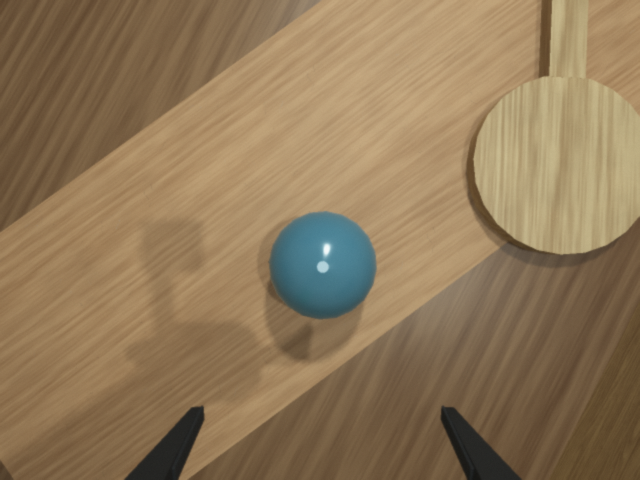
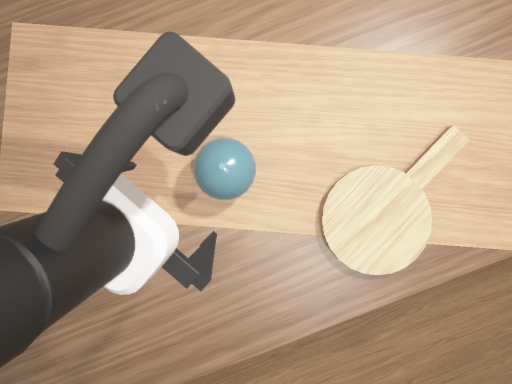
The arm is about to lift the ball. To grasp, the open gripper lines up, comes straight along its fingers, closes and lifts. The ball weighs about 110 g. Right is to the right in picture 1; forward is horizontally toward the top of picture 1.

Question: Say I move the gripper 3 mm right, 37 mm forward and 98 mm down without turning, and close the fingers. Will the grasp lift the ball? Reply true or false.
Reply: false
